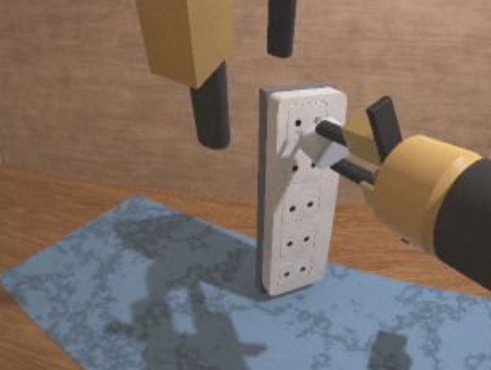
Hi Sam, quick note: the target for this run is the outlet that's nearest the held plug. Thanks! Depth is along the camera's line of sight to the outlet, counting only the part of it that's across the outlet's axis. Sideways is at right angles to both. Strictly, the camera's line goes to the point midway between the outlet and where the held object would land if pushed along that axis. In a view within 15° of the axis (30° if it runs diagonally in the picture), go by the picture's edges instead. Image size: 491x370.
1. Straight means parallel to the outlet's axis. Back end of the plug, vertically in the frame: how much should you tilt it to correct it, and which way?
7°, up
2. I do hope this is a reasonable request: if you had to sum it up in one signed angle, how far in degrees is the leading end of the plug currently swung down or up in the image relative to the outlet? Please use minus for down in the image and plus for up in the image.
+7°
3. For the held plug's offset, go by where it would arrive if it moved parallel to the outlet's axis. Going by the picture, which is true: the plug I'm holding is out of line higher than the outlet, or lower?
lower
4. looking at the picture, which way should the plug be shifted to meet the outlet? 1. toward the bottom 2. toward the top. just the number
2
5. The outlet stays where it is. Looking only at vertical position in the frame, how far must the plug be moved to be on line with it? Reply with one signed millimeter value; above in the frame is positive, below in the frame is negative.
+2.7 mm
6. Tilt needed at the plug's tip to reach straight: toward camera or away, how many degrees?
Away, 4°
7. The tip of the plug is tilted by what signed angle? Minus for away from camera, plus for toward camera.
+4°
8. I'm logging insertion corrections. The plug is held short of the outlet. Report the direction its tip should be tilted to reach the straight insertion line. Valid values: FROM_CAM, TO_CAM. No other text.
FROM_CAM
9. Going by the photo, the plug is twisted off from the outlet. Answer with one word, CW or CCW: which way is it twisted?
CCW
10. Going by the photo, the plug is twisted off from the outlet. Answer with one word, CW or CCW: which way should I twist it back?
CW
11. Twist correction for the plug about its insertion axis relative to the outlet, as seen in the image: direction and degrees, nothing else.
clockwise 24°
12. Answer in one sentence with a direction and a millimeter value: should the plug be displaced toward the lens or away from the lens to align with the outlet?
It should be displaced 4.0 mm away from the lens.
